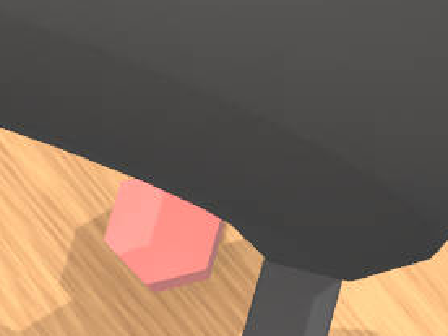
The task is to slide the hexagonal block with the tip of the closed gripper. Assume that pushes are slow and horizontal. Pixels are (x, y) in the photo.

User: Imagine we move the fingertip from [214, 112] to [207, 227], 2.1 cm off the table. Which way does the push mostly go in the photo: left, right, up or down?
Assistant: down

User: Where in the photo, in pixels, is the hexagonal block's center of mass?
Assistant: [166, 231]

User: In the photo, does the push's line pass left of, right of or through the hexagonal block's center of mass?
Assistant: Right of it

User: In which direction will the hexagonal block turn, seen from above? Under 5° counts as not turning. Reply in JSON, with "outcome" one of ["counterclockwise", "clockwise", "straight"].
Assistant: {"outcome": "clockwise"}
